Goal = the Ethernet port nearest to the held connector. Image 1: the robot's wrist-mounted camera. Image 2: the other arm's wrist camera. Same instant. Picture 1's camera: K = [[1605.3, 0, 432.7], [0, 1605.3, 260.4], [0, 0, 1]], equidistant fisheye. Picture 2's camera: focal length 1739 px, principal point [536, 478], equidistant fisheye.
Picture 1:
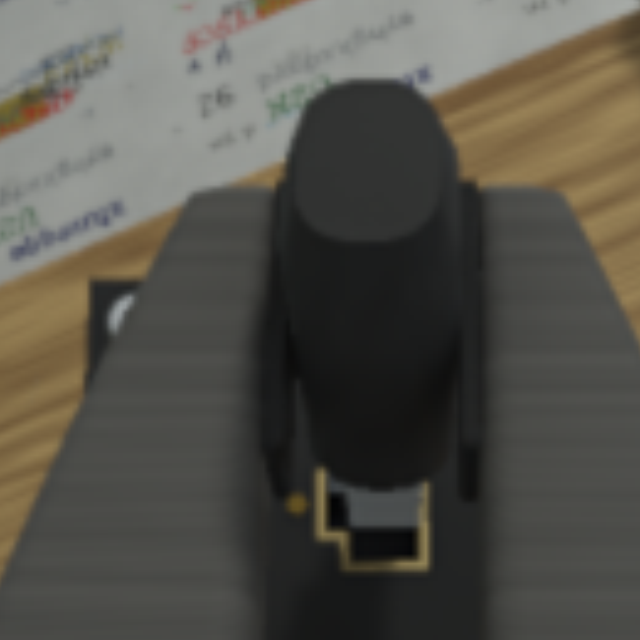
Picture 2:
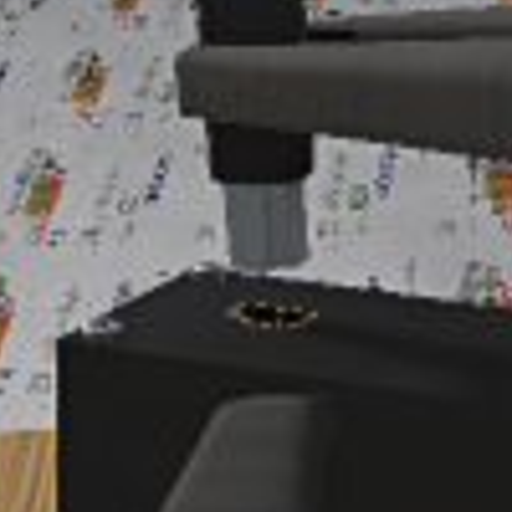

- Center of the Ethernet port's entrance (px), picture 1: [382, 504]
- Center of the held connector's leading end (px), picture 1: [387, 470]
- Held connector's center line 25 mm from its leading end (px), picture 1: [379, 347]
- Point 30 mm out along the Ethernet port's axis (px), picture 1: [405, 397]
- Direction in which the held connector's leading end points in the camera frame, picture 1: [0.00, 0.52, 0.86]
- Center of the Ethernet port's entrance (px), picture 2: [271, 314]
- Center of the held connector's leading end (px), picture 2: [269, 263]
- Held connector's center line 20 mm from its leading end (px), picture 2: [260, 146]
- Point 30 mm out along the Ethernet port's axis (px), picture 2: [279, 137]
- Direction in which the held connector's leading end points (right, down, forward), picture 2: [0.03, 0.92, 0.40]
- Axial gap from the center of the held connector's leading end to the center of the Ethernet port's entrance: 9 mm
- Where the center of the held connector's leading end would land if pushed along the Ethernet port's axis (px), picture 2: [267, 313]
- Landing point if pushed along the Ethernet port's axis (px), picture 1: [381, 497]
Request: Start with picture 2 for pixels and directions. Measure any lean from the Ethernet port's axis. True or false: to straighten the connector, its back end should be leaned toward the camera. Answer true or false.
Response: false
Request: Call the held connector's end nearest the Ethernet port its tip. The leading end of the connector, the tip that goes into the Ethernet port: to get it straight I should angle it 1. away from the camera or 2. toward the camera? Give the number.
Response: 2
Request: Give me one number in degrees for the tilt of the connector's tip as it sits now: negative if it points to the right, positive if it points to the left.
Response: -7°
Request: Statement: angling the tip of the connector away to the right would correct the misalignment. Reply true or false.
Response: false
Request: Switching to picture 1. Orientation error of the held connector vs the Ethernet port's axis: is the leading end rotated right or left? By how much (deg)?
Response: 6° right
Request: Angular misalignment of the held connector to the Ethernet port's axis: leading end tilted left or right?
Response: Right
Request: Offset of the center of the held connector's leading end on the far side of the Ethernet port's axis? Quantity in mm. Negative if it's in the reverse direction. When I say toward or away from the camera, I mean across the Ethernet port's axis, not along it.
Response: 1
